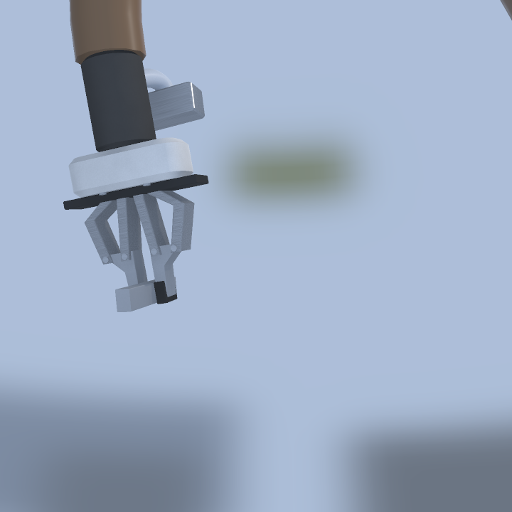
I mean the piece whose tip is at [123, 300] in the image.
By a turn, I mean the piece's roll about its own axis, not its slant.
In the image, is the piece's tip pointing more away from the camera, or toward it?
Toward
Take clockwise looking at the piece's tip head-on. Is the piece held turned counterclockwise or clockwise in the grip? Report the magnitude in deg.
Clockwise, 5 deg
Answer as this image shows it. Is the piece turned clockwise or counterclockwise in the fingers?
Clockwise
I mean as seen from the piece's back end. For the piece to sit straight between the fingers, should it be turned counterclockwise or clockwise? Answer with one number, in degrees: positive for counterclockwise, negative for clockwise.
-5
